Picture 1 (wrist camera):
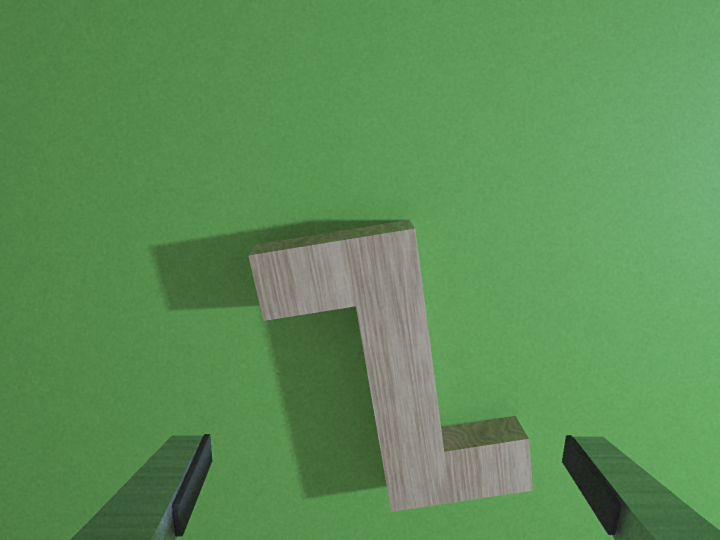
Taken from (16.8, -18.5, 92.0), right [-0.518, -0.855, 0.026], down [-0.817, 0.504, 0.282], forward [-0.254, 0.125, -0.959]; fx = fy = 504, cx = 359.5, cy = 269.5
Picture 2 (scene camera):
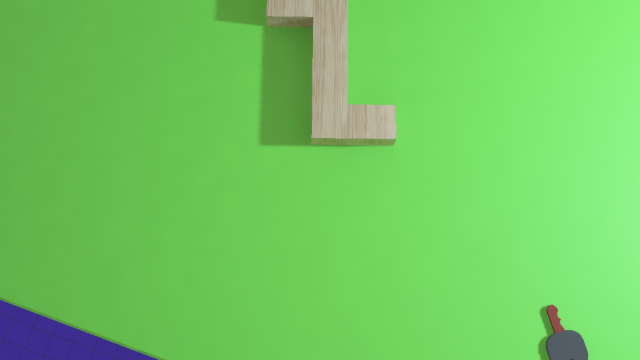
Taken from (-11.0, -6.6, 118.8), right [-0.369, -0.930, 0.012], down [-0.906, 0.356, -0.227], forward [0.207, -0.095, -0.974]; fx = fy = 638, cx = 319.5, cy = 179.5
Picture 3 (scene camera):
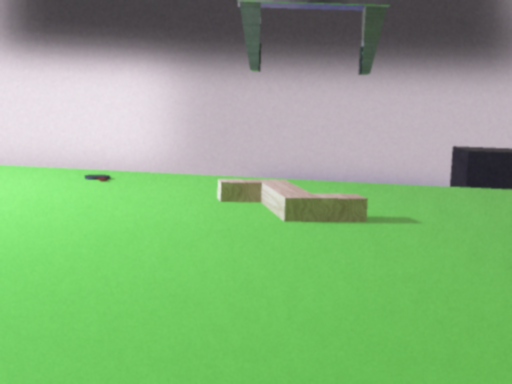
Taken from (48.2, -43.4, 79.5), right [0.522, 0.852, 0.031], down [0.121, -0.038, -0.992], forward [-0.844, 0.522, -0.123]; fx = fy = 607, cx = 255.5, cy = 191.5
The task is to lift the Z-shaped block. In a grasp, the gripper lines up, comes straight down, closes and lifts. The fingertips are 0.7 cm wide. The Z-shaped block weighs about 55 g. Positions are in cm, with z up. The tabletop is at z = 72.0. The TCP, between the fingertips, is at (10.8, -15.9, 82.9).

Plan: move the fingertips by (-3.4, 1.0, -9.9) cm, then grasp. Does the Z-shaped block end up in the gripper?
Yes.

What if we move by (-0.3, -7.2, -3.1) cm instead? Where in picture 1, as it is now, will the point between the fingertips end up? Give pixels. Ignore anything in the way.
(629, 249)

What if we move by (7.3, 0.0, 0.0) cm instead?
(175, 139)

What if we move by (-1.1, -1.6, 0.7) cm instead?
(488, 472)

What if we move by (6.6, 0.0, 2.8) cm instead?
(139, 199)

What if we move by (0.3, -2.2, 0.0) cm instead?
(473, 385)

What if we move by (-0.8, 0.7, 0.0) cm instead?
(380, 487)

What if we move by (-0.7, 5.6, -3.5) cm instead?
(228, 480)
